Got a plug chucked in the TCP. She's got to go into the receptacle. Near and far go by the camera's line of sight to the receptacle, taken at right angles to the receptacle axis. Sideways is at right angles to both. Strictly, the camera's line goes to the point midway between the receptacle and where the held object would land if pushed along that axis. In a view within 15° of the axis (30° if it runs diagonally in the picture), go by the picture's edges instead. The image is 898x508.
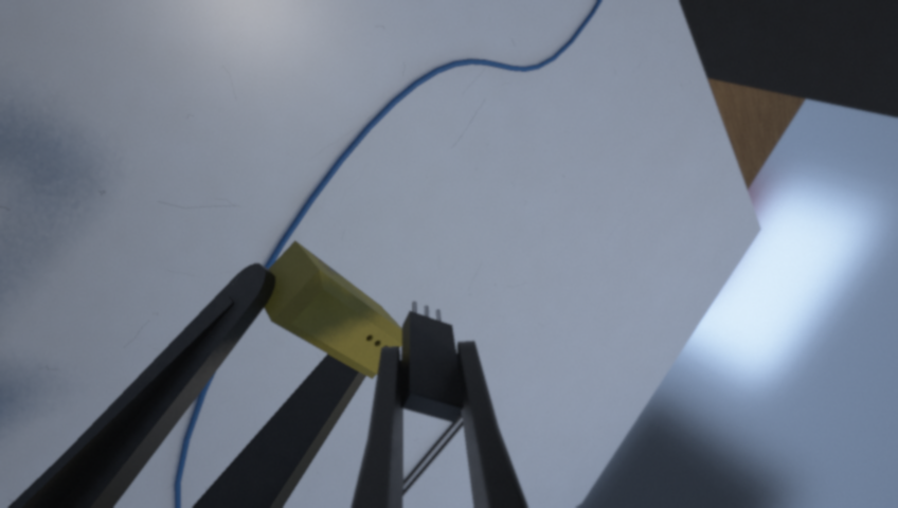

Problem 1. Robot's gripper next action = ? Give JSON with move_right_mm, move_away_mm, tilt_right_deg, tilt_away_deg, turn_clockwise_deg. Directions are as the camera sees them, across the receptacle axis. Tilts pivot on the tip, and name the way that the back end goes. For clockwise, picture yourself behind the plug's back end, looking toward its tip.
{"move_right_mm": -11.8, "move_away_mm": 1.0, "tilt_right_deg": 24, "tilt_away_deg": 17, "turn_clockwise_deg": 27}

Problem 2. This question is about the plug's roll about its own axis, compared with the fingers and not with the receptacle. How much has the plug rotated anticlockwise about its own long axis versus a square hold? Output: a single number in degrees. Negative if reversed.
-27

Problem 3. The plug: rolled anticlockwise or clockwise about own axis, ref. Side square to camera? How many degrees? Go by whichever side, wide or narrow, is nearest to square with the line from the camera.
clockwise, 27°
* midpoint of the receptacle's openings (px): [377, 343]
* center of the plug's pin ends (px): [426, 307]
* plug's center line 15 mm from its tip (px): [429, 356]
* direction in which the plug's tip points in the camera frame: [-0.08, -0.44, 0.89]
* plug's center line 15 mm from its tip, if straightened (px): [471, 348]
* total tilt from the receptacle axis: 29°
